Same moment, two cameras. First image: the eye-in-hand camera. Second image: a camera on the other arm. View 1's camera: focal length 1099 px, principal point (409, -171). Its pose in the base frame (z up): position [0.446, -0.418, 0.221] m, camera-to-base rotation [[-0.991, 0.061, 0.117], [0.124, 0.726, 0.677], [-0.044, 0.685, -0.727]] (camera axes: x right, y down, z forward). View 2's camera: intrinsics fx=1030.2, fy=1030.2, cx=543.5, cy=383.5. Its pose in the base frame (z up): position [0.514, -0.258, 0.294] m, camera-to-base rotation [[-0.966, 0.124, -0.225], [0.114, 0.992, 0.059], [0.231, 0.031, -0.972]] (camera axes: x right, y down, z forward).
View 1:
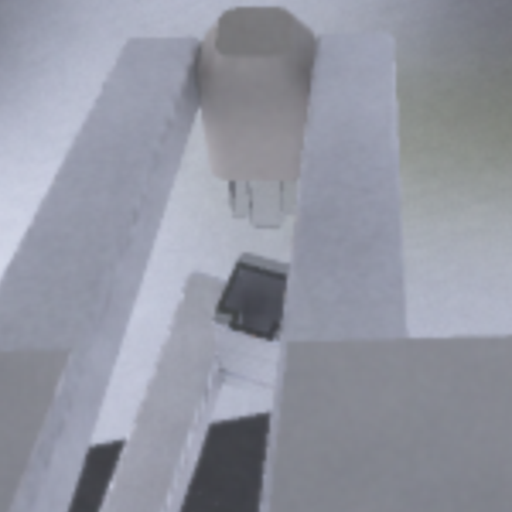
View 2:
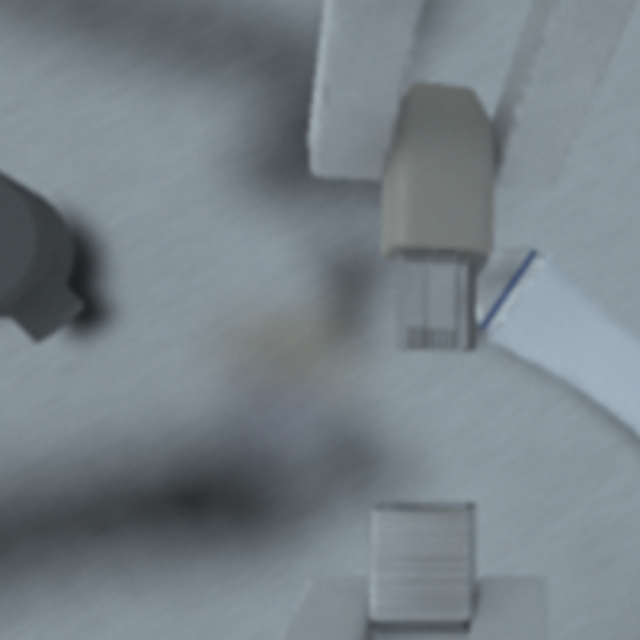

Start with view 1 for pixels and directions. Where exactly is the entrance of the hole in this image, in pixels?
(265, 296)
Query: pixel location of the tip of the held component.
(270, 198)
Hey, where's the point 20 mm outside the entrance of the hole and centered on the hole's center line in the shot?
(256, 233)
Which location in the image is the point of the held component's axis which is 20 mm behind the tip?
(263, 123)
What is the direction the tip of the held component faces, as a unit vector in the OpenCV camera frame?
[-0.03, 0.78, 0.63]
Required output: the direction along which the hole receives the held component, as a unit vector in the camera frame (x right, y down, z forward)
[-0.02, 0.78, 0.63]
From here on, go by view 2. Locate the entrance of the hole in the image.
(425, 505)
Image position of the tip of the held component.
(435, 351)
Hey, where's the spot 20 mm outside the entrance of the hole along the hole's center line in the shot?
(426, 373)
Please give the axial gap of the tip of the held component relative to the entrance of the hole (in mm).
23.8
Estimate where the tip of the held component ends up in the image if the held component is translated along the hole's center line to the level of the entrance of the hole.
(434, 503)
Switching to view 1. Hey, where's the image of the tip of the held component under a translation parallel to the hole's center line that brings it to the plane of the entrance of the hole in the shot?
(278, 274)
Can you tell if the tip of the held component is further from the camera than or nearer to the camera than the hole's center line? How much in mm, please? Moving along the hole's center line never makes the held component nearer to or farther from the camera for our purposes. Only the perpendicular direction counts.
3.6 mm further
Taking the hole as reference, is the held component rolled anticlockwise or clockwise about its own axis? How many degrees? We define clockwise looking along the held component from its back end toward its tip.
17.8 deg anticlockwise
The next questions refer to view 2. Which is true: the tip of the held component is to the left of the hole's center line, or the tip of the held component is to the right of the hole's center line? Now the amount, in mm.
1.3 mm right
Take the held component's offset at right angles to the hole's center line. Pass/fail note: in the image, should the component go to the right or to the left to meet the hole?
To the left
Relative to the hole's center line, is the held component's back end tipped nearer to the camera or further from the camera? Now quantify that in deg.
0.1 deg nearer
